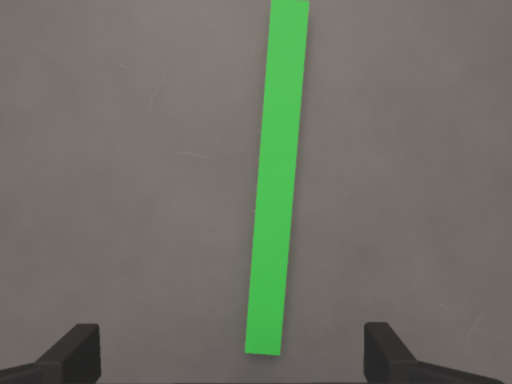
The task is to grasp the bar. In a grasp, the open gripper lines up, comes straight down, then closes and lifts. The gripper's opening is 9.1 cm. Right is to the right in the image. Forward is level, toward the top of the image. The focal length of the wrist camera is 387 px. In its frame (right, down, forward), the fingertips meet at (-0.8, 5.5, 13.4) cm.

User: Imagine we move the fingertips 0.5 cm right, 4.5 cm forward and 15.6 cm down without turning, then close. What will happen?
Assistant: It's held firmly, and lifts cleanly.

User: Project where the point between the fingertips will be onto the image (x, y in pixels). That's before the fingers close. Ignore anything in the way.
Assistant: (253, 187)

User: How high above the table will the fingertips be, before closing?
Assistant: 1.0 cm
